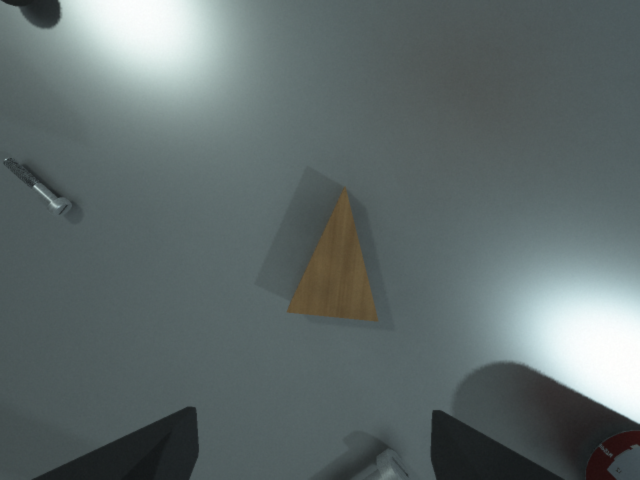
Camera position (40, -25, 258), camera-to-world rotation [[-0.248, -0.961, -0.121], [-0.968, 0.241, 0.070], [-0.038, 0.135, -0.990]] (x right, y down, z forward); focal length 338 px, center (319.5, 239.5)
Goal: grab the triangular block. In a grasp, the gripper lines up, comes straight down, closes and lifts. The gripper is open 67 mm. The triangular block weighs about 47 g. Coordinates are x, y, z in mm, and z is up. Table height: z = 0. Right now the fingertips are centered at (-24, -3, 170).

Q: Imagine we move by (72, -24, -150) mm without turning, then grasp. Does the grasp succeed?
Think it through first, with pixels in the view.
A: Open fingertips: (285, 182) and (381, 181)
Their height above the table: 20 mm
Way in: clear.
The fingers overlap it by 5 mm from their tips.
Width at the pads: 3 mm
Once gripped, the pads press on it about 20° from head-on.
Weight: about 47 g
Center of mass: (336, 270), 60 mm horizontally from the middle of where it's gripped
The pads can hold that.
Answer: Yes

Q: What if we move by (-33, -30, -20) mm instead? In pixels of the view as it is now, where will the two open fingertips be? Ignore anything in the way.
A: (325, 456) and (519, 460)

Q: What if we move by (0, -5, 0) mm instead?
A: (212, 426) and (447, 430)

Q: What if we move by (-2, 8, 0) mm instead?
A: (174, 442) and (404, 446)

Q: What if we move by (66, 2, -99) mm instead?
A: (230, 201) and (350, 200)
